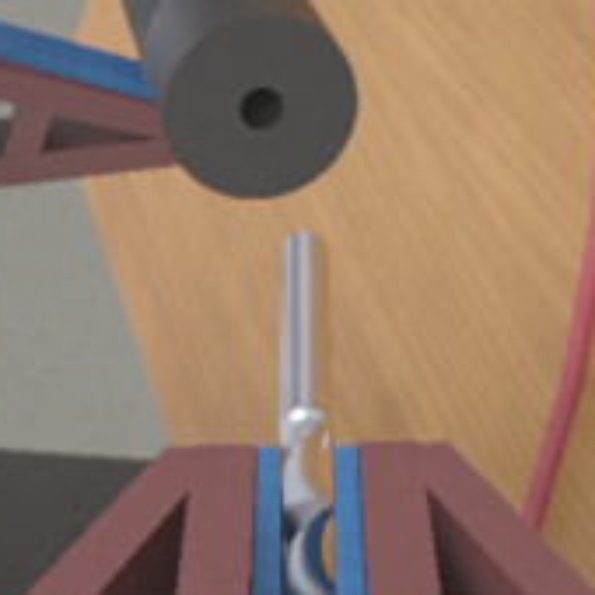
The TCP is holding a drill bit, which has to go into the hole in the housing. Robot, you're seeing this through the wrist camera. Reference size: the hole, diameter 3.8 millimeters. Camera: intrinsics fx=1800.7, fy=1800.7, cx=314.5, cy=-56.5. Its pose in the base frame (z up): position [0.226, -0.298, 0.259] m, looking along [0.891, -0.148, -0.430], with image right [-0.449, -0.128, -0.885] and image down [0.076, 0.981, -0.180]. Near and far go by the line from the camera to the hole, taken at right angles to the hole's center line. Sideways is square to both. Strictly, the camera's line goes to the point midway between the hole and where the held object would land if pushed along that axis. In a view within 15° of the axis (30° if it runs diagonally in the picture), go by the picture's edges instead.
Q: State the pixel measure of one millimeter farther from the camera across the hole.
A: 11.1

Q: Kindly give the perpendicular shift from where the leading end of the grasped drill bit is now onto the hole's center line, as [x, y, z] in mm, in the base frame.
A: [-0.5, -0.4, -1.4]

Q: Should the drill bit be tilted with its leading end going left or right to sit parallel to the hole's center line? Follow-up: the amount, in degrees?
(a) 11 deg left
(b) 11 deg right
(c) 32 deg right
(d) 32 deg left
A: a

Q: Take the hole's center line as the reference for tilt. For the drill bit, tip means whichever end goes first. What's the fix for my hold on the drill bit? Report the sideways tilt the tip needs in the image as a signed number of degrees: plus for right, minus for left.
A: -11°

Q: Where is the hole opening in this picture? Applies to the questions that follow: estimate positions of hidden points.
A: (261, 108)

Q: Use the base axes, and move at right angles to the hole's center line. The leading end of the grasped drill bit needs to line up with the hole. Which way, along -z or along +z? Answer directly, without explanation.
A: -z

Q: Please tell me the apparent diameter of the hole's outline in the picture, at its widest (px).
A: 46

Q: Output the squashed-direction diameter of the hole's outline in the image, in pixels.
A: 41

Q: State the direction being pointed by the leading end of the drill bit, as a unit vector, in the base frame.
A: [0.83, -0.44, -0.34]

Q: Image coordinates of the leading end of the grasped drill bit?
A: (305, 249)

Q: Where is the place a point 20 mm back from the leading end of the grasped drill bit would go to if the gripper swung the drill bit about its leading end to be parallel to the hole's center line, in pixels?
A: (374, 402)

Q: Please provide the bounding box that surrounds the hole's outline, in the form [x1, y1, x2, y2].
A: [239, 87, 284, 130]

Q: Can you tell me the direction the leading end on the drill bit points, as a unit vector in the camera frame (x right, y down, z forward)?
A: [-0.01, -0.31, 0.95]

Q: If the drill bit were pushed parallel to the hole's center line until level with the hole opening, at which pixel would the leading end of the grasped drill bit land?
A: (243, 111)

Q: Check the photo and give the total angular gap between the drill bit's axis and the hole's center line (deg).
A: 11
